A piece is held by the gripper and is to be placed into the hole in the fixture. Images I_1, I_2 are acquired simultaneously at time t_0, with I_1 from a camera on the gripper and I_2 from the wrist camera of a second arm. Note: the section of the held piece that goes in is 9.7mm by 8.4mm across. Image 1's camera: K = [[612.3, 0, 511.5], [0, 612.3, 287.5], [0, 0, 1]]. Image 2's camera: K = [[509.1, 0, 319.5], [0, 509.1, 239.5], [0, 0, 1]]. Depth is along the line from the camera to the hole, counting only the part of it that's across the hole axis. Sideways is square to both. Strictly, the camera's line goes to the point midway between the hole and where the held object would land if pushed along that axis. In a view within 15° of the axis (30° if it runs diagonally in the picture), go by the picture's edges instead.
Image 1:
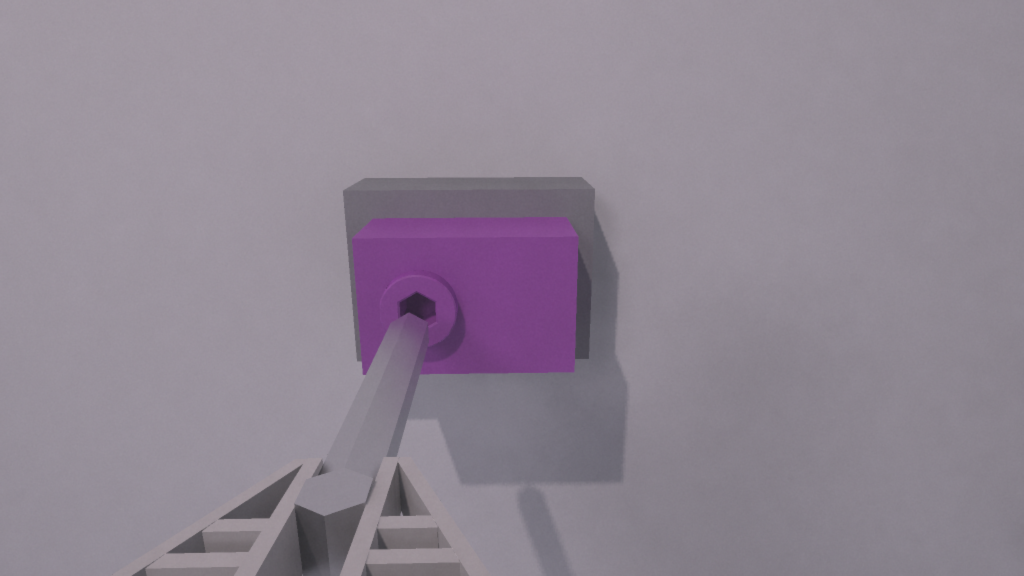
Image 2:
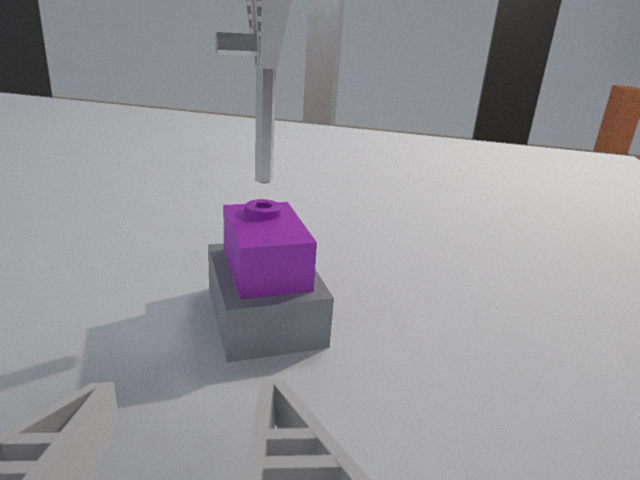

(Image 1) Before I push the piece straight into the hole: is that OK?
Yes. It's lined up and straight, so guide it straight in.
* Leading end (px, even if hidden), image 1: (410, 331)
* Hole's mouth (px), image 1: (417, 312)
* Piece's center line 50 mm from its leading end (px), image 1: (365, 450)
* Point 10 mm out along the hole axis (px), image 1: (412, 326)
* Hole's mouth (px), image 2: (263, 205)
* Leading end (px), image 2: (263, 181)
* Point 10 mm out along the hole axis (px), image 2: (263, 187)
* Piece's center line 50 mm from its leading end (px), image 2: (265, 82)
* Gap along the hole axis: 13 mm
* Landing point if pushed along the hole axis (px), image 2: (263, 205)
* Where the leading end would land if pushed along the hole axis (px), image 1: (417, 312)
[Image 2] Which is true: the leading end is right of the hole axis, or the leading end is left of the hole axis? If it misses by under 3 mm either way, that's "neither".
neither
